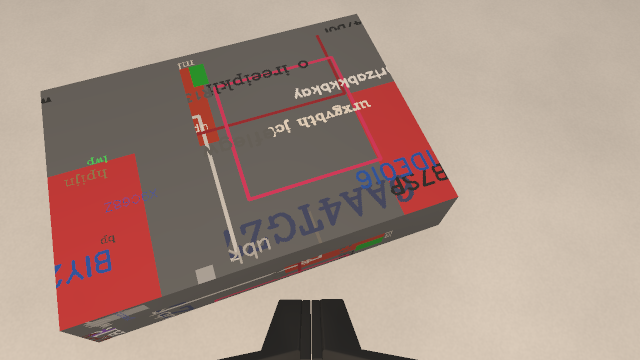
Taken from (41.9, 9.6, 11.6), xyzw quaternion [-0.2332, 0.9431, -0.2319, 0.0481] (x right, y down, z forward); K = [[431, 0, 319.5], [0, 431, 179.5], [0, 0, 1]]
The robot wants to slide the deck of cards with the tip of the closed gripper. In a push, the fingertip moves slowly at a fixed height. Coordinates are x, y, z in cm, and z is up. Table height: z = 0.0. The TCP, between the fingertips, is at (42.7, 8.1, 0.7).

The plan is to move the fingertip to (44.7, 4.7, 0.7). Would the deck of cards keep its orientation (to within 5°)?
No

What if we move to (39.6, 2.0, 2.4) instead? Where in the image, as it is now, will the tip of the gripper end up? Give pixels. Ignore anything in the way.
(533, 148)
